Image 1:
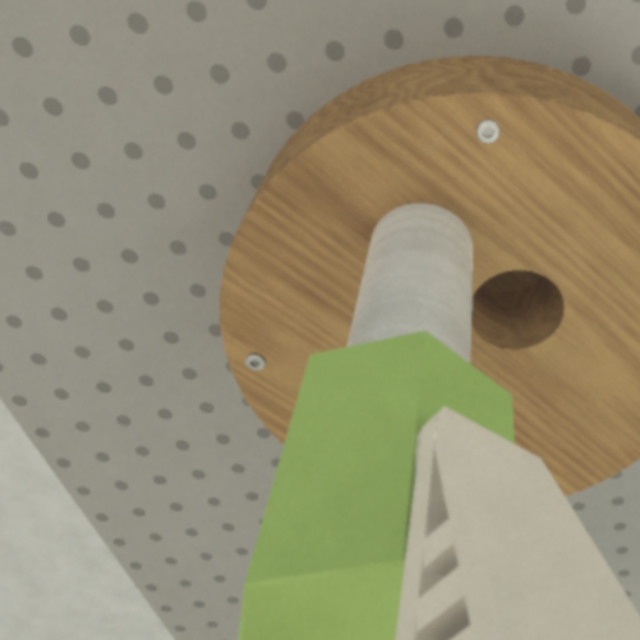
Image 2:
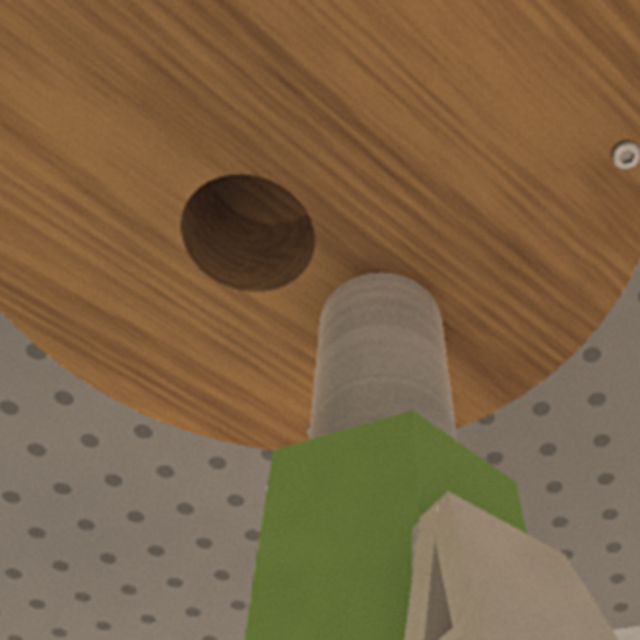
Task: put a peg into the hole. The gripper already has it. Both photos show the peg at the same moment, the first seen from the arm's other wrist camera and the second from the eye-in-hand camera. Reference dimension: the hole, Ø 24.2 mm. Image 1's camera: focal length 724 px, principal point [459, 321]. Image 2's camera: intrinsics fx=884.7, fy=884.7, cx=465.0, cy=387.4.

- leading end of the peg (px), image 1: [422, 248]
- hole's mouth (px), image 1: [516, 311]
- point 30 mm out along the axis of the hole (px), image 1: [527, 388]
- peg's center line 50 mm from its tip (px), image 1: [403, 400]
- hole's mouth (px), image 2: [248, 235]
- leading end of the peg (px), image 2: [381, 327]
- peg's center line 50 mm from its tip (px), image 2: [384, 500]
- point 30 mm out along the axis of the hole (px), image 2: [220, 328]
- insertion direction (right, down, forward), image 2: [-0.04, -0.62, 0.78]
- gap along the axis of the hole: 2.3 mm
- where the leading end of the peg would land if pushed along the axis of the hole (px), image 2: [381, 320]
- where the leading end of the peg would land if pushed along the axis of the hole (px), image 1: [422, 244]
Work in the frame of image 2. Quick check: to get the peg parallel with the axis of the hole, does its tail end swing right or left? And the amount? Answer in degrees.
left, 2°
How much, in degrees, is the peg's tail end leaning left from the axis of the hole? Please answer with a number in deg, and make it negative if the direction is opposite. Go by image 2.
-2
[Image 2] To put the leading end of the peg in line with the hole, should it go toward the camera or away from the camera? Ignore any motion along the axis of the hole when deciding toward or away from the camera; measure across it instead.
toward
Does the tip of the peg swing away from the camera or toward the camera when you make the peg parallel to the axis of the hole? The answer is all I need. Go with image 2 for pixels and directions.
toward
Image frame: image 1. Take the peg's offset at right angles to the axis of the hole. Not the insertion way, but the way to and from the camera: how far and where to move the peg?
20.6 mm farther from the camera
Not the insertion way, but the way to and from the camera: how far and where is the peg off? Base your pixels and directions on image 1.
20.6 mm too close to the camera
